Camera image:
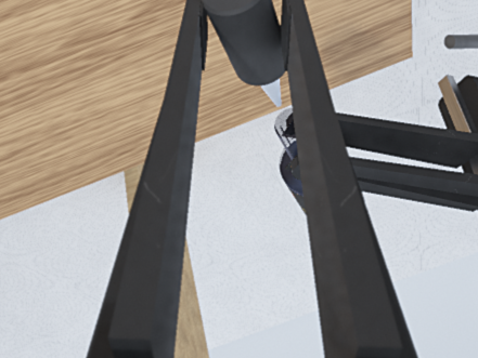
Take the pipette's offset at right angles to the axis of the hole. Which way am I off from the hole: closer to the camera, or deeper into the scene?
Closer to the camera.
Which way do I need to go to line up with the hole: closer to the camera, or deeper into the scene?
Deeper into the scene.
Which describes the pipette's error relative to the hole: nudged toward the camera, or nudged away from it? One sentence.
It's nudged toward the camera.
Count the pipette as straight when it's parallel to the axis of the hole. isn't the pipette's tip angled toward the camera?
no
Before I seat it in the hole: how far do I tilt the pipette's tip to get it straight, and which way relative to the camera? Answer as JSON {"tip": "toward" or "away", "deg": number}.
{"tip": "toward", "deg": 5.9}
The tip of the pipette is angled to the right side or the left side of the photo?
It is angled to the left side.
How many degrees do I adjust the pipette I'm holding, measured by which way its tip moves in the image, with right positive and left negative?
3.1°
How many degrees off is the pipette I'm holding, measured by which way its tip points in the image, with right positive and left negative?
-3.1°
